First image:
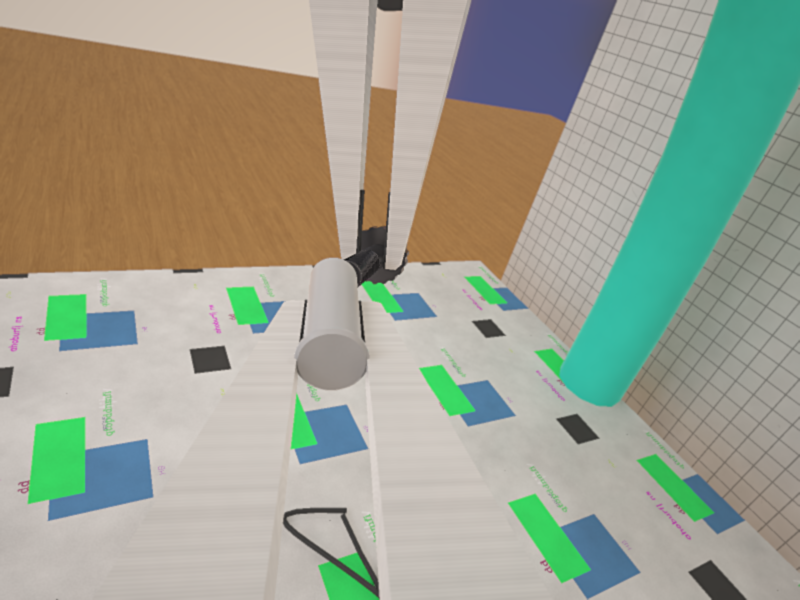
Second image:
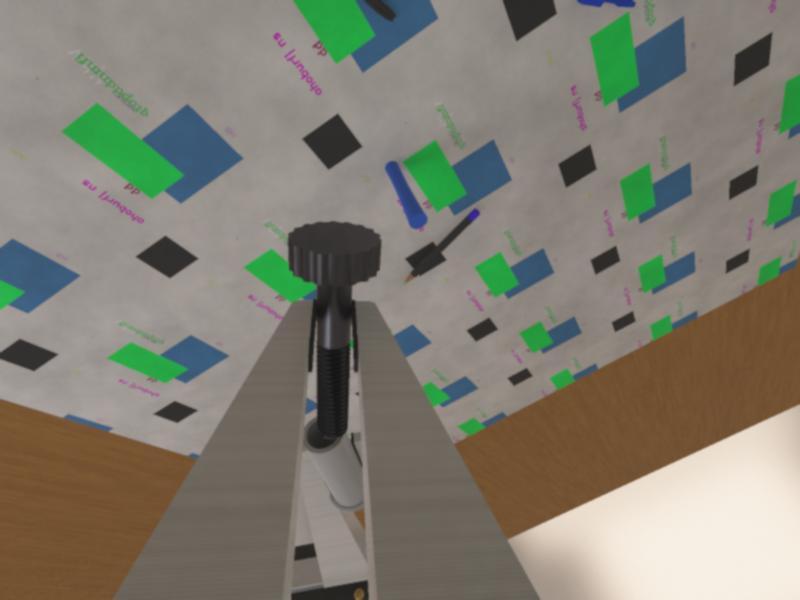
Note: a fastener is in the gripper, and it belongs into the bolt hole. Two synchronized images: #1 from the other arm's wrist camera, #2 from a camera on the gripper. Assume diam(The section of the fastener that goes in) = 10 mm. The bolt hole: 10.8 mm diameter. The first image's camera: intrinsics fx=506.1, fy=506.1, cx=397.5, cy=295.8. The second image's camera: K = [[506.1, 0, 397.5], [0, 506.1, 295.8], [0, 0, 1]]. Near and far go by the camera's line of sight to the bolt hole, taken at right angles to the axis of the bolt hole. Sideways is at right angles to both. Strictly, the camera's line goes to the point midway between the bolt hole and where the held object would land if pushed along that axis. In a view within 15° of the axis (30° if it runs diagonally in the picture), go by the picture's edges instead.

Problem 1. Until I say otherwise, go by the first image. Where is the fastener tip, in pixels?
[345, 276]
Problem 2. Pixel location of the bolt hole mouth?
[333, 279]
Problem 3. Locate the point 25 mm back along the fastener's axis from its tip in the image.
[362, 265]
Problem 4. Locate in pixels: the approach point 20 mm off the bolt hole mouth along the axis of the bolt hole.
[334, 252]
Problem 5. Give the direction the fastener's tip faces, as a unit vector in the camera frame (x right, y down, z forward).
[-0.13, 0.19, -0.97]
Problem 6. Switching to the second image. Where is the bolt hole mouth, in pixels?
[322, 433]
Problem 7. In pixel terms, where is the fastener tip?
[332, 428]
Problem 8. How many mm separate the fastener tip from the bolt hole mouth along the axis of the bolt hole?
2 mm
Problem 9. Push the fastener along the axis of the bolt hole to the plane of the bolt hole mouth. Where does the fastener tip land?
[333, 431]
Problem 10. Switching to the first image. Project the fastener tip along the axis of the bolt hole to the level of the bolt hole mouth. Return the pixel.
[345, 279]
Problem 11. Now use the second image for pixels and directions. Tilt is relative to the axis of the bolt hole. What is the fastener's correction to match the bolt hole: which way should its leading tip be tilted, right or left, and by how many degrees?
Right, 19 degrees
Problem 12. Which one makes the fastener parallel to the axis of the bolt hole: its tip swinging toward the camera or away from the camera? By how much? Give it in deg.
10° away
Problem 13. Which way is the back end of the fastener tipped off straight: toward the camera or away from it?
The back end is tipped away from the camera.
